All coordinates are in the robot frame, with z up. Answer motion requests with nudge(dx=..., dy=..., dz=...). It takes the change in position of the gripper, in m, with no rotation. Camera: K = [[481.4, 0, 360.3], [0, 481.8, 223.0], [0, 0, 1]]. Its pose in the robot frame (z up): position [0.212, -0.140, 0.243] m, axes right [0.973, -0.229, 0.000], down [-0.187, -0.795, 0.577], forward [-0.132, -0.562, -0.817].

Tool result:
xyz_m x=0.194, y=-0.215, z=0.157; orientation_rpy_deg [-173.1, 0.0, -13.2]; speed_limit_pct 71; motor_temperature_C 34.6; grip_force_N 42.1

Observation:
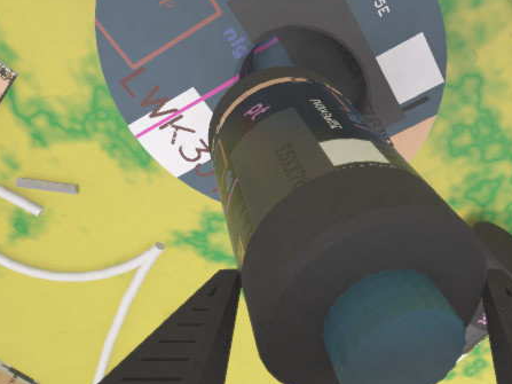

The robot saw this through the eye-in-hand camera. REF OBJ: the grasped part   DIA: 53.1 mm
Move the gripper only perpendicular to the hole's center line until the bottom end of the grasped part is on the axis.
nudge(dx=0.003, dy=-0.001, dz=0.000)

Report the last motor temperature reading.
34.6 C

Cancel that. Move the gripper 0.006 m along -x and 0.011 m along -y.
nudge(dx=-0.006, dy=-0.011, dz=0.000)
